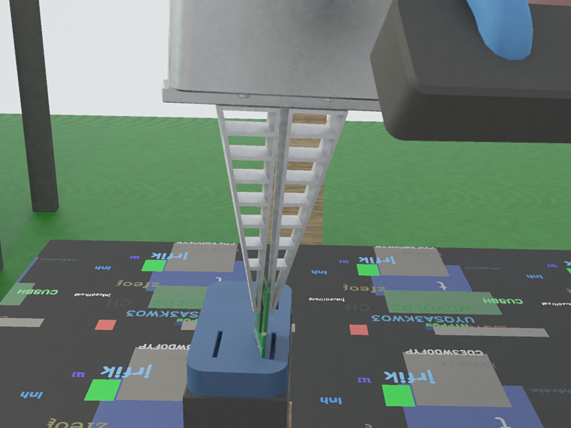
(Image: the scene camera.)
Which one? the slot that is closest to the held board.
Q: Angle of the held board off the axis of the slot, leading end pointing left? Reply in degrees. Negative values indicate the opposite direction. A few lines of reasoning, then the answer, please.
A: Leading end at (259,344)
30 mm back along its center line: (264,287)
If it were straight, that would be at (259,286)
The difference has a component of 4.2 px right
At about 2.2 px/mm, that's 4.2 / 2.2 = 1.9 mm
Its top leans asin(1.9 / 30) = 4° that way, so its leading end points left
Answer: 4
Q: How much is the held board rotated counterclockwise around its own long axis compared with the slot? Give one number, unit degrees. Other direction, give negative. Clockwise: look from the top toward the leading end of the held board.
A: 13
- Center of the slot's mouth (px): (272,345)
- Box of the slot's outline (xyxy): [269, 332, 276, 359]
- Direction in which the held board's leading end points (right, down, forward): [-0.09, 0.93, 0.36]
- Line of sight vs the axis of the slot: 59°
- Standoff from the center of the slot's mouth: 0.4 mm
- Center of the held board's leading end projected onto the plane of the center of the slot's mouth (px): (259,345)
